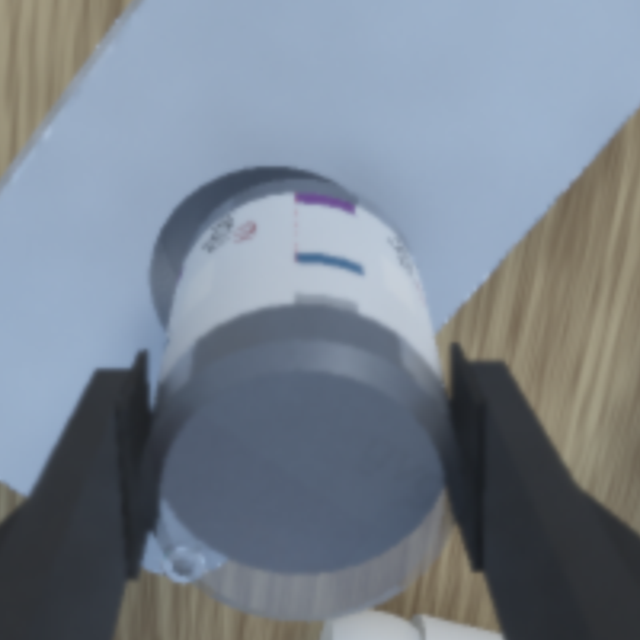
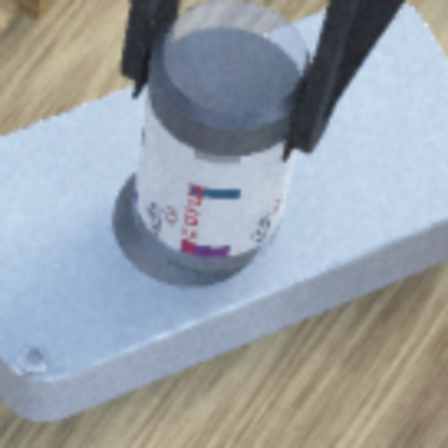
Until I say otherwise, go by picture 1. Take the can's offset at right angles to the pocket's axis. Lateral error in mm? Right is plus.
3.4 mm

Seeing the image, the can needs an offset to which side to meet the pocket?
The left

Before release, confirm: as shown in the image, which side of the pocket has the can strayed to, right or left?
Right

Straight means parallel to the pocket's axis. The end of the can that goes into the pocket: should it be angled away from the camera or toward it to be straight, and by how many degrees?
Toward the camera, 4°

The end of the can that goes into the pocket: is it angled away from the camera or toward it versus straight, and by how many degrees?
Away from the camera, 4°
